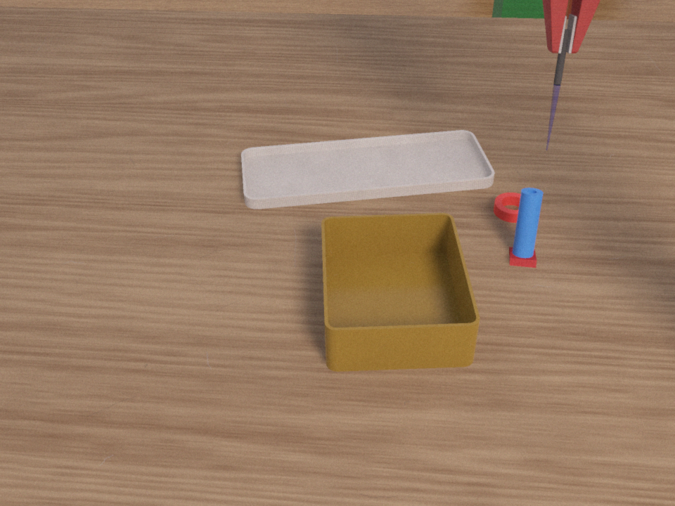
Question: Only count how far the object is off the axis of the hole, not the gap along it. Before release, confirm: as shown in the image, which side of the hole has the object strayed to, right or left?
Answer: Right

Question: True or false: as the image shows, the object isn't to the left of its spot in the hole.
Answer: True

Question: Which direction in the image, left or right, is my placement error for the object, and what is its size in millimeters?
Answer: Right, 6.2 mm

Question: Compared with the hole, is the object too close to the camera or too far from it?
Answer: Too close

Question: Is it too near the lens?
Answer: Yes

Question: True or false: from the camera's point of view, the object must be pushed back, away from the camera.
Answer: True
